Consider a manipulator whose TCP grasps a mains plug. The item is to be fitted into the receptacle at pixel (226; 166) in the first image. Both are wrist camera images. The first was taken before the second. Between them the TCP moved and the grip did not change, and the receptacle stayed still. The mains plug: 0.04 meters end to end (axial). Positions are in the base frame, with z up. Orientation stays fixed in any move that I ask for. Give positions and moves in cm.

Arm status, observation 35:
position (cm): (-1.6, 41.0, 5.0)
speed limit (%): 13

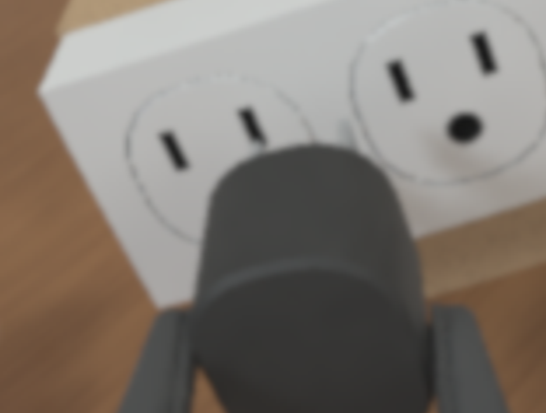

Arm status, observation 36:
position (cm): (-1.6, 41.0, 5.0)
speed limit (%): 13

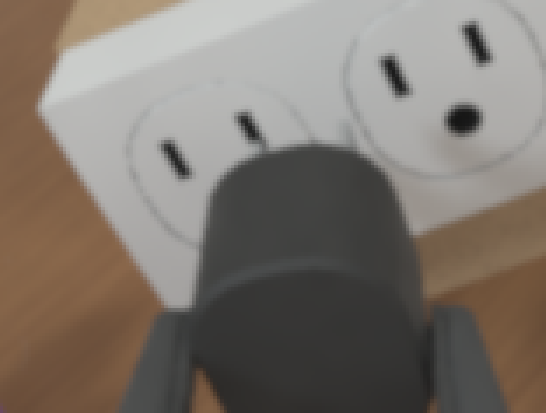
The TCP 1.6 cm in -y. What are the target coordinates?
(-1.6, 39.4, 5.0)
